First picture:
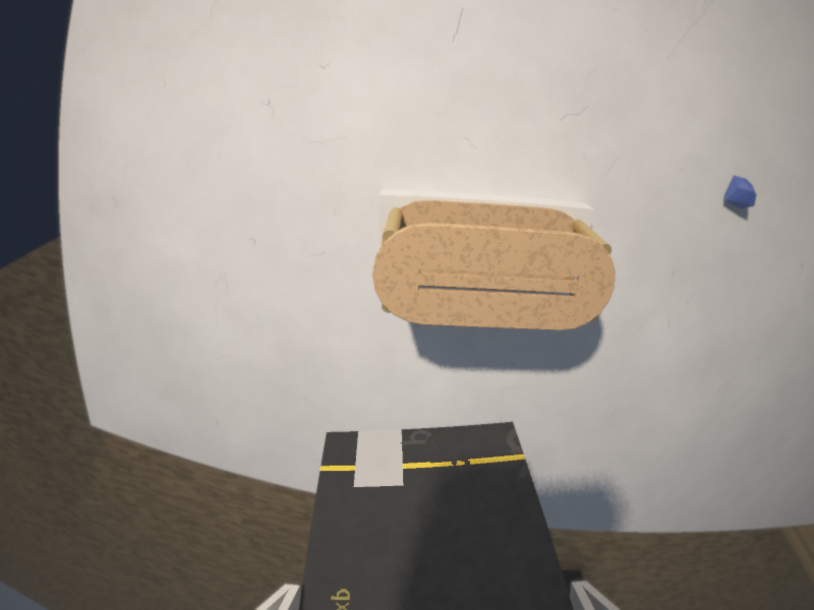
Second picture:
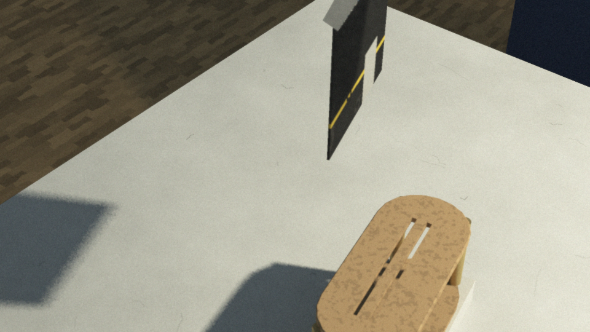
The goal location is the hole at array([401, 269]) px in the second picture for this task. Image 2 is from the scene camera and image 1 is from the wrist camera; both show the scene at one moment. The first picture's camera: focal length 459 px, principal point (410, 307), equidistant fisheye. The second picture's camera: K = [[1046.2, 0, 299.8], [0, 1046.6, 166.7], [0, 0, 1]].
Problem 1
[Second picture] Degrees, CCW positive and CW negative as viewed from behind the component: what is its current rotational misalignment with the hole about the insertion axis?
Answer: 4.3°
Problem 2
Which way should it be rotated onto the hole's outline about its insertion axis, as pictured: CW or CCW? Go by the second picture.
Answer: CW
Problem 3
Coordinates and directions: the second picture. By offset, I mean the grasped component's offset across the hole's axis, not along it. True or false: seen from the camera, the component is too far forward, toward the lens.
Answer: False
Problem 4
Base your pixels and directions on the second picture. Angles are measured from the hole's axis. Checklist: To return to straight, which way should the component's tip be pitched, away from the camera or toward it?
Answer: The tip should be pitched 4.0° toward the camera.
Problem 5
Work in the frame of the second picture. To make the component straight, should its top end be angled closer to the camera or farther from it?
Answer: It should be angled farther from the camera.
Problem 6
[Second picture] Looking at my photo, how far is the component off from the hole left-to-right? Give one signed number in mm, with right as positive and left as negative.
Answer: -21.7 mm
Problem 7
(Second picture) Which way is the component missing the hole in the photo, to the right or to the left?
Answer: It's missing it to the left.
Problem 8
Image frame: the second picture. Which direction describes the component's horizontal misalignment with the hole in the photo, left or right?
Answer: Left
